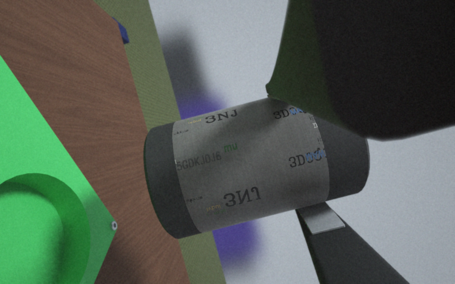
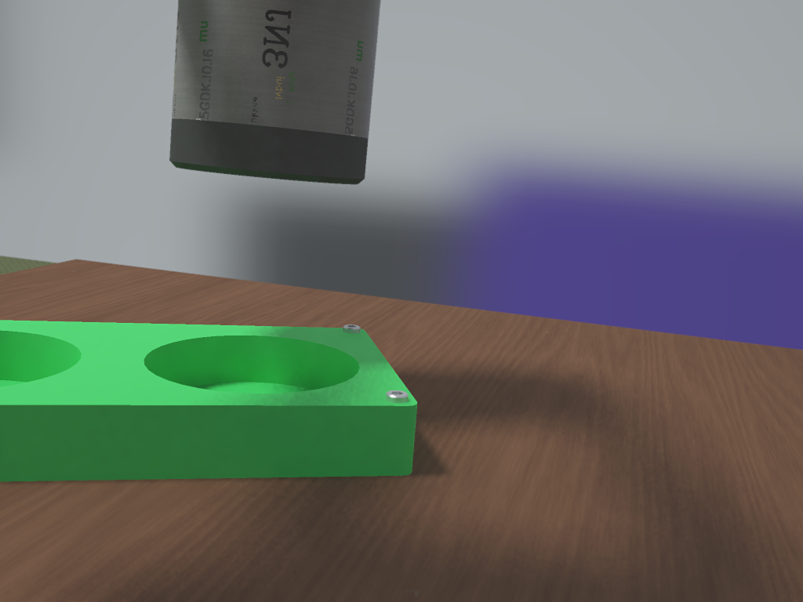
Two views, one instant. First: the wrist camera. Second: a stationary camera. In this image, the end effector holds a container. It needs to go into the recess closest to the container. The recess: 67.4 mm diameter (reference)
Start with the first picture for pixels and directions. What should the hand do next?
Tilt the container's rear end 3° to the near side, pivoting on its leading end. Move the container 13 mm toward the bottom of the picture and 25 mm to the near side. Then slide it straight in.
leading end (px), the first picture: (166,182)
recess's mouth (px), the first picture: (44,240)
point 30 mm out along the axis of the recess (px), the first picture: (101,225)
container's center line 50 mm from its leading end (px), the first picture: (249,160)
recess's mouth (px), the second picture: (253,361)
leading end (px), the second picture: (268,175)
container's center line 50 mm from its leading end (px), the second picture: (279,22)
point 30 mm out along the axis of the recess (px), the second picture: (257,268)
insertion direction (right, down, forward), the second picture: [-0.07, 0.98, 0.20]
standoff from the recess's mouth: 57 mm
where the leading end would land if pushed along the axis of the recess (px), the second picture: (261,339)
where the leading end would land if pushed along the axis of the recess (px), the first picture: (75,205)
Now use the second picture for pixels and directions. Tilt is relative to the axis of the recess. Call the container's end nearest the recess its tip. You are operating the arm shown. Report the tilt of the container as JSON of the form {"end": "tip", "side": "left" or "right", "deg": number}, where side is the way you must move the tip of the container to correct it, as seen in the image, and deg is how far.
{"end": "tip", "side": "right", "deg": 2}
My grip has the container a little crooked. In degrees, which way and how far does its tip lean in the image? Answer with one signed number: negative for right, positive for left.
2°
